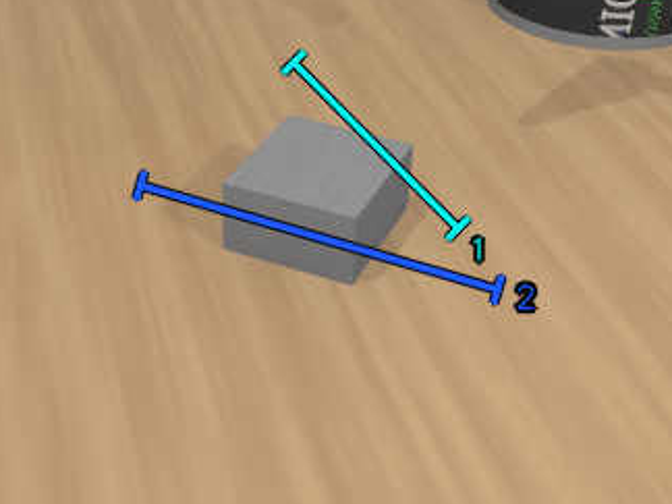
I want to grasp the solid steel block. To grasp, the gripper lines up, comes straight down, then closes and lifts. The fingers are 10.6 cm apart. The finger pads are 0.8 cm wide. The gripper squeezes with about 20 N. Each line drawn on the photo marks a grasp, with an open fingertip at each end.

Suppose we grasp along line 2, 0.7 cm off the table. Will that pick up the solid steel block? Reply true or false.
true
